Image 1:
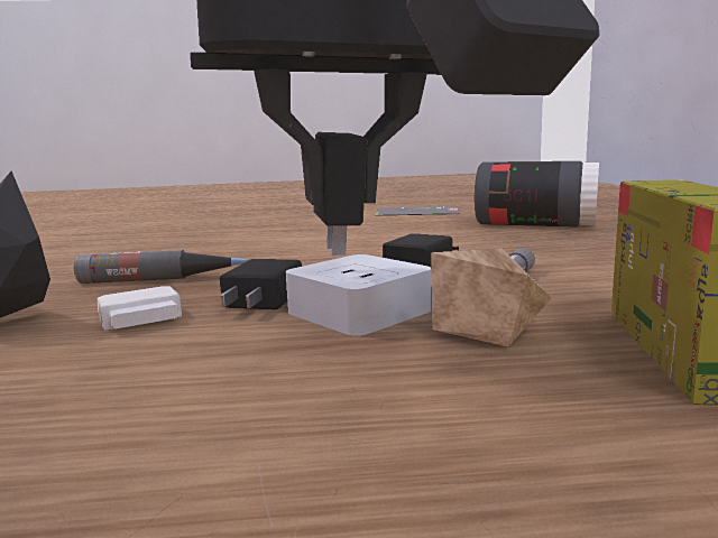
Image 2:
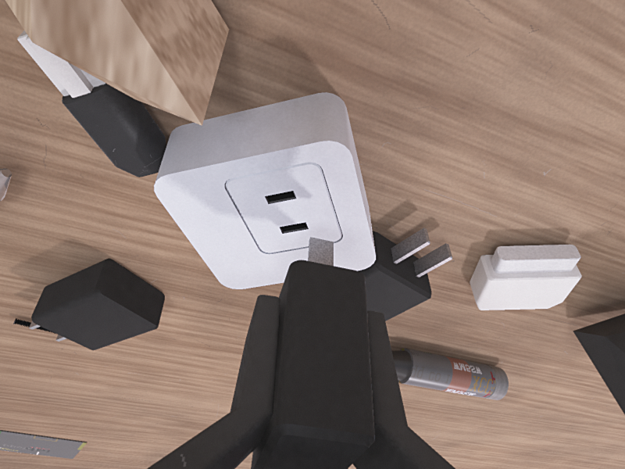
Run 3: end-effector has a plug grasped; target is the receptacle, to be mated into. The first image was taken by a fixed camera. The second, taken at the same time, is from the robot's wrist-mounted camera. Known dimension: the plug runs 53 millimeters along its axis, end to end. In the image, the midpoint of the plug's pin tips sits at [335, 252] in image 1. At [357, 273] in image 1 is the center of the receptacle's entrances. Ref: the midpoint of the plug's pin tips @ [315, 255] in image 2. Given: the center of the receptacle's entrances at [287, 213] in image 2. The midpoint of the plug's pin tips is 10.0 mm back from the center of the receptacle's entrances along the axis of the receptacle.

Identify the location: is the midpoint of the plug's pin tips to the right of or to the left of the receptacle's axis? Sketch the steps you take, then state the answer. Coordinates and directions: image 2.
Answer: Leading end at [315, 255], receptacle at [287, 213]
Gap along the axis ≈ 10.0 mm
Pushed straight in, it lands at [314, 228]
Its miss has a component of 27.0 px right
Scale that way ≈ 3.55 px/mm
Offset = 27.0 / 3.55 = 7.6 mm
Answer: right
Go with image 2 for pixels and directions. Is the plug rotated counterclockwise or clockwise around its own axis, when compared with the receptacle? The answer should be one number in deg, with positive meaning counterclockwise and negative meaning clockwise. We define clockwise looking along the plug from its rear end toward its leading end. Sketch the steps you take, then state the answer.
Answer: Across its leading end, its midline runs from [304, 253] to [326, 258]
Matched to the receptacle, that would run from [304, 257] to [326, 254]
So it's rolled about 29° clockwise
Answer: -29
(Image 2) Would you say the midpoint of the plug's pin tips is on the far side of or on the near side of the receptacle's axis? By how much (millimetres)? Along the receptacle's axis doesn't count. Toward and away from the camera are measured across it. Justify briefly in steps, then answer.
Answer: Image 2: leading end at [315, 255], receptacle at [287, 213]
Image 1: leading end at [335, 252], receptacle at [357, 273]
Let g be the gap along the axis, d the offset away from image 2's camera, and s the offset to the right in image 2
s ≈ 7.6 mm
In image 2 it looks 11.3 mm out along the axis: 0.73 g + 0.69 d - 0.03 s = 11.3
In image 1 it looks 10.2 mm out along the axis: 0.97 g + 0.21 d - 0.11 s = 10.2
Solving: g = 10.1 mm, d = 6.1 mm
Answer: 6.1 mm to the far side
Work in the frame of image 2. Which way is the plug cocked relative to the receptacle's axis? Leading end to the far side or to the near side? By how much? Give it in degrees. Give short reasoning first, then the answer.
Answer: If it were straight, the plug would be seen about 52° from end-on
It's seen about 48° from end-on
Its rear end leans 52 - 48 = 4° to the near side, so its leading end points to the far side
Answer: 4° to the far side
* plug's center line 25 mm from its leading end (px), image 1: [337, 198]
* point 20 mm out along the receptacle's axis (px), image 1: [355, 230]
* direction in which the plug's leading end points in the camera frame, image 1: [-0.05, 0.96, 0.27]
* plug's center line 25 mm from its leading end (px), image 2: [311, 335]
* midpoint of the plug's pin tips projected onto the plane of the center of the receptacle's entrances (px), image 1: [336, 272]
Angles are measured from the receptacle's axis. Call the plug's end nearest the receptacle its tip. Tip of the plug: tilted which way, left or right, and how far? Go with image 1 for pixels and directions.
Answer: 5° to the left
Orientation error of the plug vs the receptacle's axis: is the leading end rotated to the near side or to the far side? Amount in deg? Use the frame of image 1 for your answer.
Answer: 2° to the far side
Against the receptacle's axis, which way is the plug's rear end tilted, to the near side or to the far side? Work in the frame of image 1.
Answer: near side
